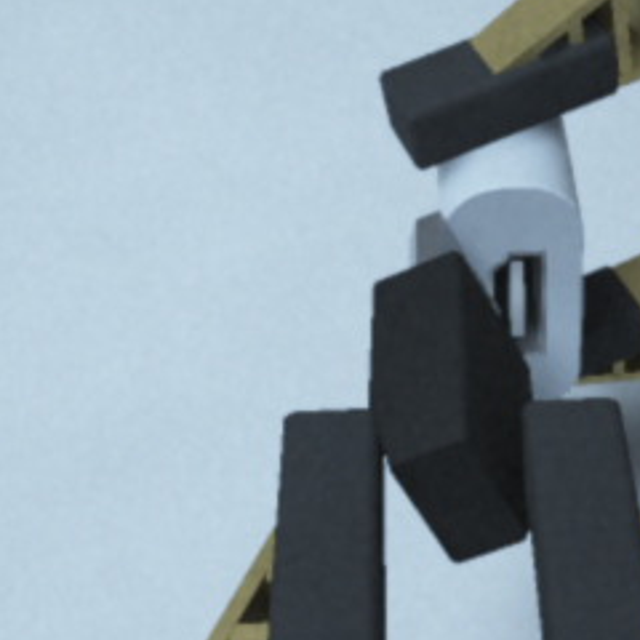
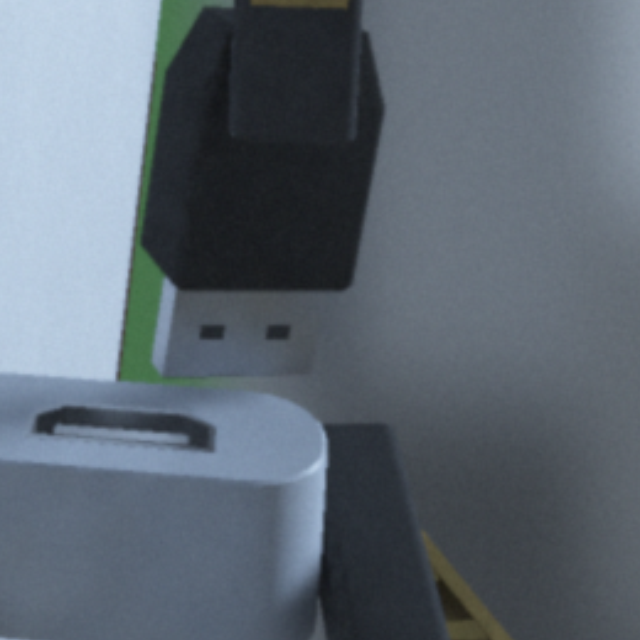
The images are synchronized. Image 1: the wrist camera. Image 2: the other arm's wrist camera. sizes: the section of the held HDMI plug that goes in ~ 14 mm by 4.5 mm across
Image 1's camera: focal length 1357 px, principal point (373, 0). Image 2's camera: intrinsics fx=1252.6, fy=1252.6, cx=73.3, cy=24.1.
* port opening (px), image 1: (517, 305)
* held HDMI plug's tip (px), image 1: (450, 267)
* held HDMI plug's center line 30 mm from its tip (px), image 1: (458, 492)
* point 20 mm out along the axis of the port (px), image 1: (536, 460)
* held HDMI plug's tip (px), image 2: (227, 365)
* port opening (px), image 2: (121, 425)
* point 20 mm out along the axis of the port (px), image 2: (126, 198)
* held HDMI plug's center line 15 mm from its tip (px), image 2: (254, 204)
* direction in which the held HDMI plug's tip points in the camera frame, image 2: [-0.13, 0.97, 0.20]
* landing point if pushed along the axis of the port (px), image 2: (226, 392)
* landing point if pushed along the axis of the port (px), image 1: (448, 249)

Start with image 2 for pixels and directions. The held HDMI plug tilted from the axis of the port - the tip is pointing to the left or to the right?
left

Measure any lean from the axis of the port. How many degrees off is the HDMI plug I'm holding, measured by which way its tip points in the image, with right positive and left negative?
-7°

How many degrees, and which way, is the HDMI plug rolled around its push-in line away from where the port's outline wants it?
24° counterclockwise.

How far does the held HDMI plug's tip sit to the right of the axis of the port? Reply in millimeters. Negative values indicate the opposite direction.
9

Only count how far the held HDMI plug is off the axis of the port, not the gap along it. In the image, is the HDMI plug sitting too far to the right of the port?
Yes

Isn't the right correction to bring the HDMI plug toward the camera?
Yes

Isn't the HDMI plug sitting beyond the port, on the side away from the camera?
Yes

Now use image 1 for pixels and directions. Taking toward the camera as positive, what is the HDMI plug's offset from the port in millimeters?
9 mm

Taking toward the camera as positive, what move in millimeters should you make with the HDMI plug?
-9 mm
